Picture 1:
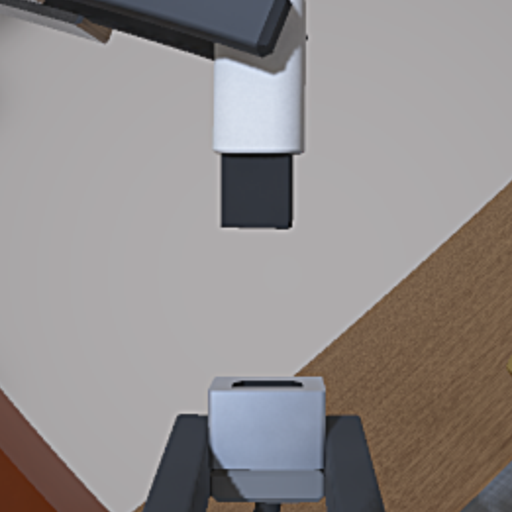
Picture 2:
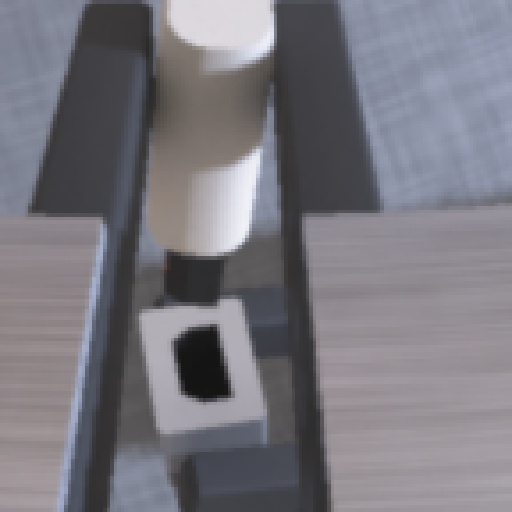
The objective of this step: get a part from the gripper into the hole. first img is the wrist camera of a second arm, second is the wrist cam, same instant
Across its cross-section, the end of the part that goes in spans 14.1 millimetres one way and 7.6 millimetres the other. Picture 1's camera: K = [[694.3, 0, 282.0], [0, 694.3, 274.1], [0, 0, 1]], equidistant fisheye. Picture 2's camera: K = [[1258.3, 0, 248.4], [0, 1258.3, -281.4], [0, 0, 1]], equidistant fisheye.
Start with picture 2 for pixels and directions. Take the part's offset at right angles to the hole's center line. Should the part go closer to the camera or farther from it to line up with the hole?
Farther
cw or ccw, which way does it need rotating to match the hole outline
ccw
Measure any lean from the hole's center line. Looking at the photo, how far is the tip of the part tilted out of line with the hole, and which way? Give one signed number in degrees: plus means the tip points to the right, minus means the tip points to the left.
-7°
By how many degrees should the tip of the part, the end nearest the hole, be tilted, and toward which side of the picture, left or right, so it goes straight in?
7° to the right
